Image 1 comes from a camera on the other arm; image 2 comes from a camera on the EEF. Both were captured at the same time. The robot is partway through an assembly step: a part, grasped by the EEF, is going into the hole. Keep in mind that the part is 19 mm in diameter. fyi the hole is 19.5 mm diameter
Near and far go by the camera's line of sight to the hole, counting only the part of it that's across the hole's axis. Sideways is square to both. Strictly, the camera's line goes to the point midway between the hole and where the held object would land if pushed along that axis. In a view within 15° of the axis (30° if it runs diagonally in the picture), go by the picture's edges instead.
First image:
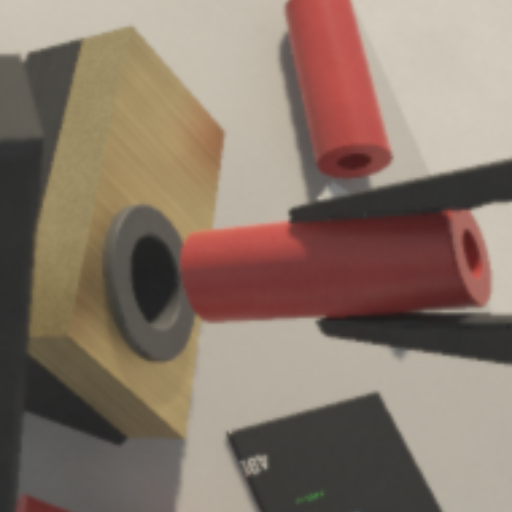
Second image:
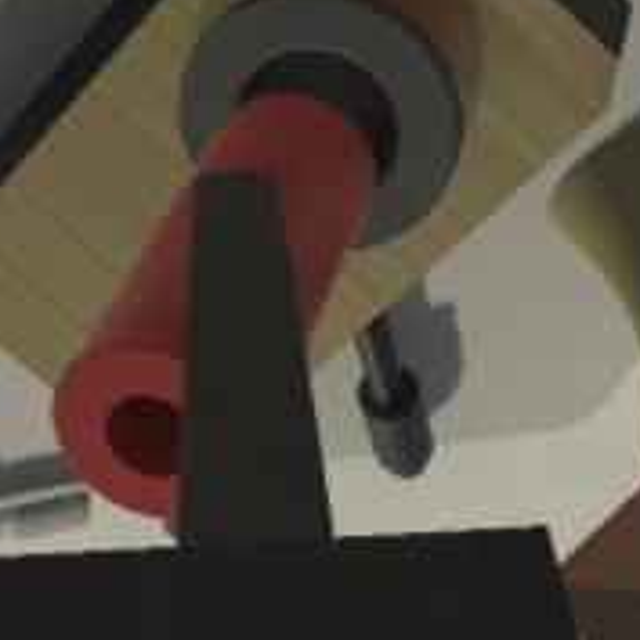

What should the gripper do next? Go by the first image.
It's lined up and straight, so slide it straight in.
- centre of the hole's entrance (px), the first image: [156, 281]
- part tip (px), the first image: [204, 276]
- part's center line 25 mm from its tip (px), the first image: [319, 266]
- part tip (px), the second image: [292, 172]
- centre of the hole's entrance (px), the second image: [315, 128]
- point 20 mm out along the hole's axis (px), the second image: [274, 205]
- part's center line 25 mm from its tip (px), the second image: [234, 280]
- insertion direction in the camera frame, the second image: [0.24, -0.54, 0.81]
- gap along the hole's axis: 11.6 mm
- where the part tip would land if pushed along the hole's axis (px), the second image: [315, 128]
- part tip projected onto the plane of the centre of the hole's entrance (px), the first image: [156, 281]
